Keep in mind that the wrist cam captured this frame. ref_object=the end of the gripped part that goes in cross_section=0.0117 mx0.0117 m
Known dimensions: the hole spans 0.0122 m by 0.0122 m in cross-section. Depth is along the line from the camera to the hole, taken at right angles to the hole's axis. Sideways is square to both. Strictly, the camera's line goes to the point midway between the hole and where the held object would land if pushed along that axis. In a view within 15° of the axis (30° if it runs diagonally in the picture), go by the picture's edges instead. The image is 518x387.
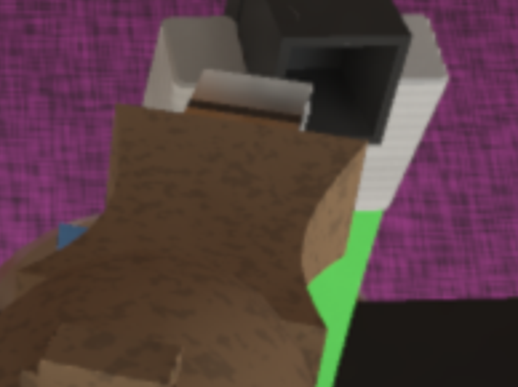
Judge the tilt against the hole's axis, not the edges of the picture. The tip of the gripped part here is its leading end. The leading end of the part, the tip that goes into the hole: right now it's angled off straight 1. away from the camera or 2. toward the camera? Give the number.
1
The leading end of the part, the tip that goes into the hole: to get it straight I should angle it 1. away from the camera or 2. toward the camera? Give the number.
2
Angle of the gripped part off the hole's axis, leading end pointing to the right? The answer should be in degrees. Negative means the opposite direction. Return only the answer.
14.7
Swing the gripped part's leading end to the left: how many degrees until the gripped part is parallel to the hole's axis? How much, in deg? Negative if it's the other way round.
14.7
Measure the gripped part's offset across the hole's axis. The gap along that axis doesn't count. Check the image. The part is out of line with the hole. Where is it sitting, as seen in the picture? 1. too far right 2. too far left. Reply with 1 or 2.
2
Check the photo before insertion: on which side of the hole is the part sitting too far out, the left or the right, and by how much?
The left, 9.5 mm
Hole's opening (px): (333, 93)
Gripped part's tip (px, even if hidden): (251, 124)
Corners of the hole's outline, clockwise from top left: (291, 47), (399, 45), (373, 136), (270, 138)
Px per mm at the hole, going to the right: 9.2
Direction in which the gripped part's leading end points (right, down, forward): [0.32, -0.52, 0.79]
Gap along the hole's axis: 4.8 mm
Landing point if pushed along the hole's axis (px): (241, 100)
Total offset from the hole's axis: 10.5 mm
